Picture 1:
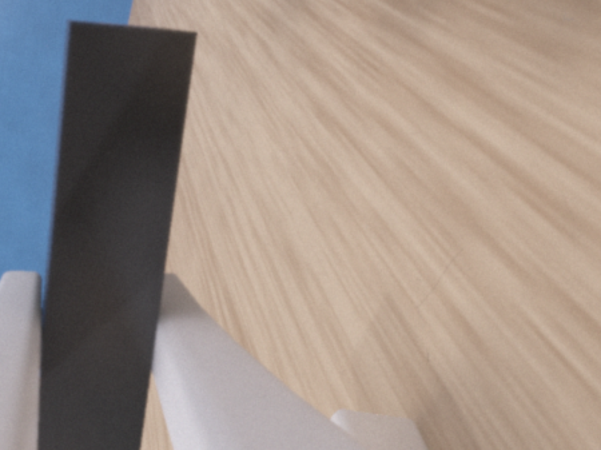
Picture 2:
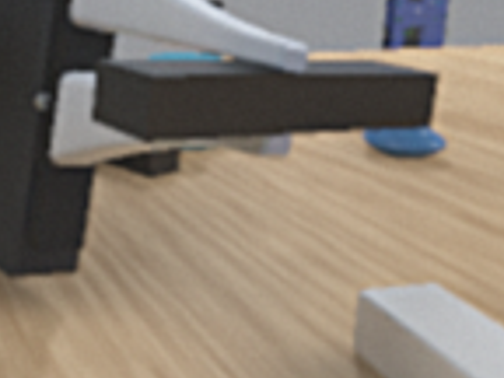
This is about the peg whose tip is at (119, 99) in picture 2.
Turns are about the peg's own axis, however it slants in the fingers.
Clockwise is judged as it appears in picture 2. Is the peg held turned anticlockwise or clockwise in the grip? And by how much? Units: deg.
0°
